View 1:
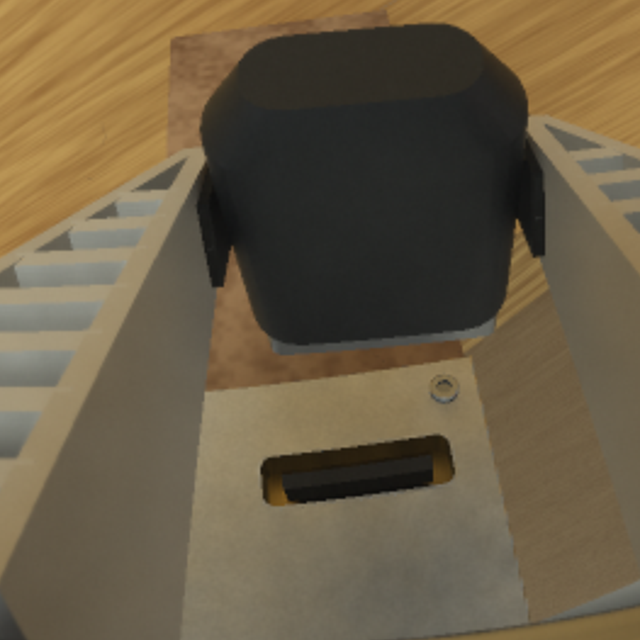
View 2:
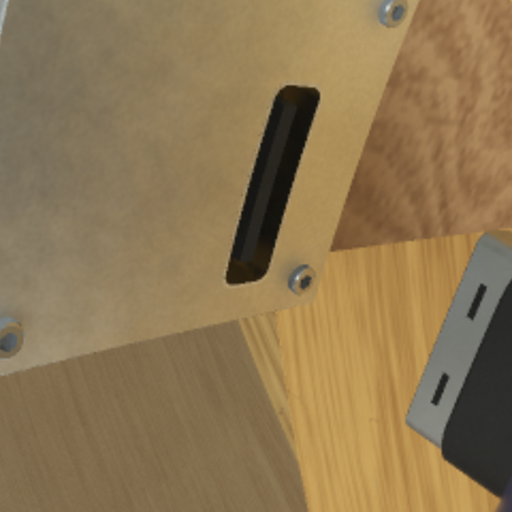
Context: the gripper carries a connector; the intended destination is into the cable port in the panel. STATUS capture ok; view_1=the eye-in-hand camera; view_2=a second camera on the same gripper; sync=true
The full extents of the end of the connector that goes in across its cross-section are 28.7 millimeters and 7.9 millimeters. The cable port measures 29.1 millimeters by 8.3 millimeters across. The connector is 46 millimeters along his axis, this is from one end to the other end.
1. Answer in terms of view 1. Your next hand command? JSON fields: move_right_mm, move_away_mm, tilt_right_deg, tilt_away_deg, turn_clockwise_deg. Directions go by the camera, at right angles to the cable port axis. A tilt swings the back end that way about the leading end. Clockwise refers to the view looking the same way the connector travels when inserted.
{"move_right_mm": -6.3, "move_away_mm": -9.0, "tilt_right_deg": 0, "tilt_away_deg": 0, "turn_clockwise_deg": -3}
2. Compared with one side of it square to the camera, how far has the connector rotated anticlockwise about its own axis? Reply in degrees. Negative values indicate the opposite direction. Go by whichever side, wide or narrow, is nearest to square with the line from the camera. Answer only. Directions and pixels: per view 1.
0
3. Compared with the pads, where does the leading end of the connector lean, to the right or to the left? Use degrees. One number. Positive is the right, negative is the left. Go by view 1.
0
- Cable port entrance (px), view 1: (356, 471)
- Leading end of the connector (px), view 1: (381, 321)
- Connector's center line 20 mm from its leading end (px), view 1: (374, 232)
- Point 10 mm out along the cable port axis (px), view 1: (352, 447)
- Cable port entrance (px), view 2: (270, 188)
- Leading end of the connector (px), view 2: (455, 329)
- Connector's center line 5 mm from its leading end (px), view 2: (484, 348)
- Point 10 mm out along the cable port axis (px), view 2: (317, 220)
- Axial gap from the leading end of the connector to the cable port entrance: 30.0 mm
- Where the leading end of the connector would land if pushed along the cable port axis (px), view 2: (302, 226)
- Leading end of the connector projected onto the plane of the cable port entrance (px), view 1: (390, 413)
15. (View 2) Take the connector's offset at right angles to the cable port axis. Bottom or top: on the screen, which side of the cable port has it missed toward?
bottom
